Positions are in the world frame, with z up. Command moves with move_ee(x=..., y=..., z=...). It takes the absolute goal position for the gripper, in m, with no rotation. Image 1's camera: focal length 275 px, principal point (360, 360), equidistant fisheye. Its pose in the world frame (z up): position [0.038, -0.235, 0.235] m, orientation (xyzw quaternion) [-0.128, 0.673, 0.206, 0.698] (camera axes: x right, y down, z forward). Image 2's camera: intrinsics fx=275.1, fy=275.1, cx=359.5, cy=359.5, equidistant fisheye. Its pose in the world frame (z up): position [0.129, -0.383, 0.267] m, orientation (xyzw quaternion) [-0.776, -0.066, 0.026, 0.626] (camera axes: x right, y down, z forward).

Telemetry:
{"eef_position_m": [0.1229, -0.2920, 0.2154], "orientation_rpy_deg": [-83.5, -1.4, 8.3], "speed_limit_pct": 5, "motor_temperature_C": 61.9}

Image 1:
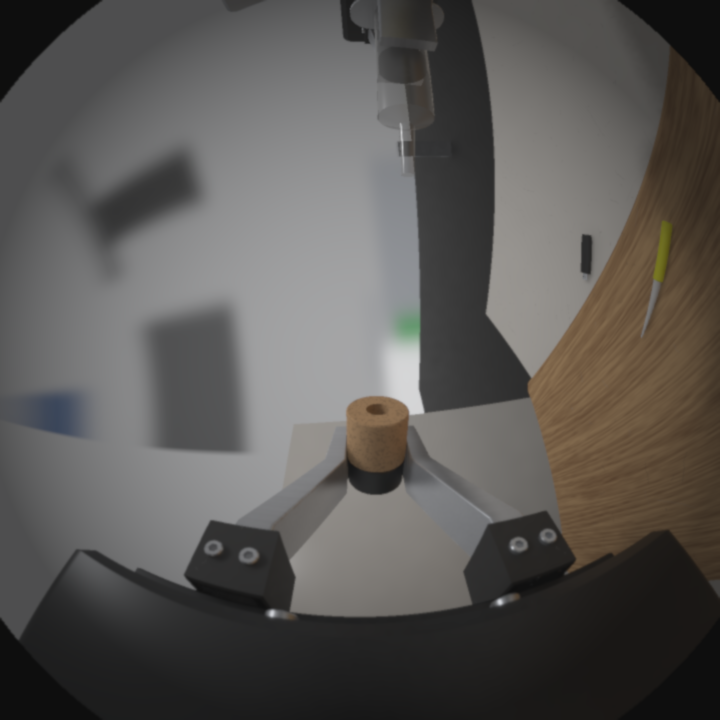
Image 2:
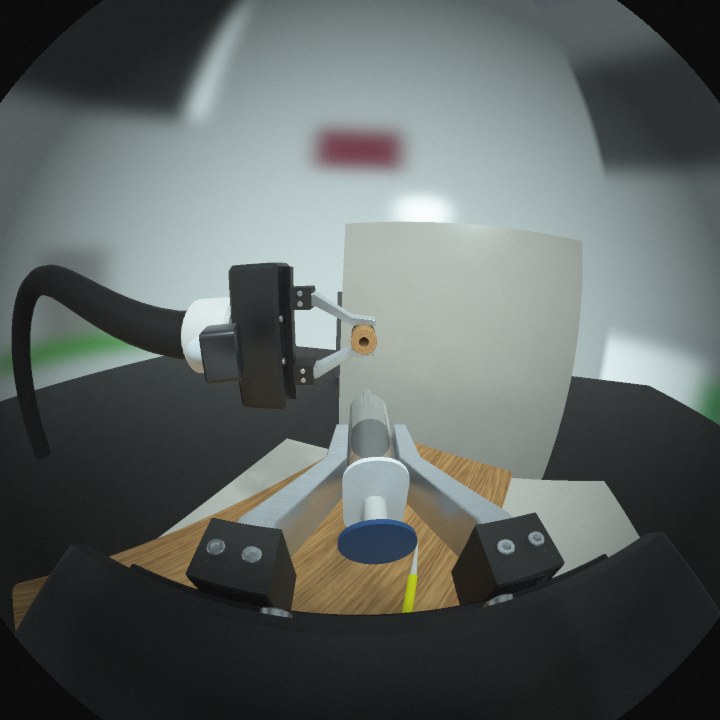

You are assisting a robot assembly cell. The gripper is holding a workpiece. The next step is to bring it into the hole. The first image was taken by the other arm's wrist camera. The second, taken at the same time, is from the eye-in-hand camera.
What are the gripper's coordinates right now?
[0.1229, -0.2920, 0.2154]
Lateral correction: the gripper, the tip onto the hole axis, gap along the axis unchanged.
move_ee(x=0.1227, y=-0.2929, z=0.2229)
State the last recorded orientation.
[-83.5, -1.4, 8.3]
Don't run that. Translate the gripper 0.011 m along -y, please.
move_ee(x=0.1229, y=-0.3030, z=0.2154)
